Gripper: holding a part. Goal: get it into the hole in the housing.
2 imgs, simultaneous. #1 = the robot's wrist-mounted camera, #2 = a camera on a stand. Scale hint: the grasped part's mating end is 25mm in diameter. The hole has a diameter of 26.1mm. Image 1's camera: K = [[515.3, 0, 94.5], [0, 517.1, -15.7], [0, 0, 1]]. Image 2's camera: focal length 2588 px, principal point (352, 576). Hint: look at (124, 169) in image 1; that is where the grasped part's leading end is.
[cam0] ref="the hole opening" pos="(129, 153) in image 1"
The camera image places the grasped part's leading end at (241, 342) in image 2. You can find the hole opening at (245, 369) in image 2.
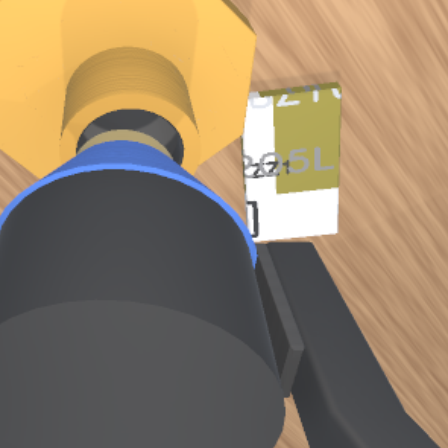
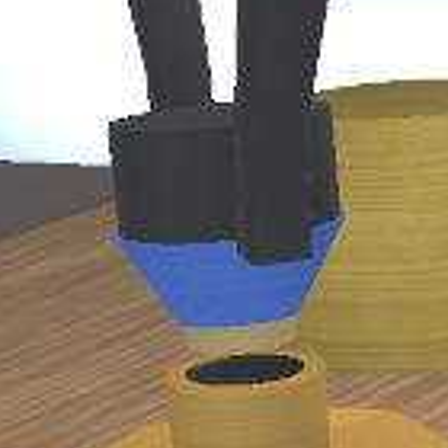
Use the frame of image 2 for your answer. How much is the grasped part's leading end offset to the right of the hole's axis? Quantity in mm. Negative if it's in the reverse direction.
-0.3

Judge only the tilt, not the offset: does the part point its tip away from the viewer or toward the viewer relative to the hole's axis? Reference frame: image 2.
toward

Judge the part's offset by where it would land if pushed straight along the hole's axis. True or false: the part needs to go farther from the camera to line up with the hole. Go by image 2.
False

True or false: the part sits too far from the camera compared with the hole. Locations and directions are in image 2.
True

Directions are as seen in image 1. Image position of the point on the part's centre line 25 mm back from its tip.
(121, 259)

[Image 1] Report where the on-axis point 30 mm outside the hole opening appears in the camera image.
(136, 257)

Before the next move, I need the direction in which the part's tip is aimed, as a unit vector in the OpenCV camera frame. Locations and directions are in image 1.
[0.07, -0.39, 0.92]

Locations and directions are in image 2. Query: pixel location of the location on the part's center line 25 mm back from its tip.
(230, 232)

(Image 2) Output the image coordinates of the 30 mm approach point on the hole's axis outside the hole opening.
(234, 239)

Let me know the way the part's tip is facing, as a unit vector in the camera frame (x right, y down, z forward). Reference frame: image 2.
[0.08, 0.96, 0.28]

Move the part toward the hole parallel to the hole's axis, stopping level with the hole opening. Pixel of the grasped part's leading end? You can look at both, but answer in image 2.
(243, 367)

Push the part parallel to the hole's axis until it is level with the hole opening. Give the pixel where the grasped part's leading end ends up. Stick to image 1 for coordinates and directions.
(123, 152)

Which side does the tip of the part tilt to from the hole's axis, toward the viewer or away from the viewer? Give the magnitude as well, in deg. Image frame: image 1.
0°

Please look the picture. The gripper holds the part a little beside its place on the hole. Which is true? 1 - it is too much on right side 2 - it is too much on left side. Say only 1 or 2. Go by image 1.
2
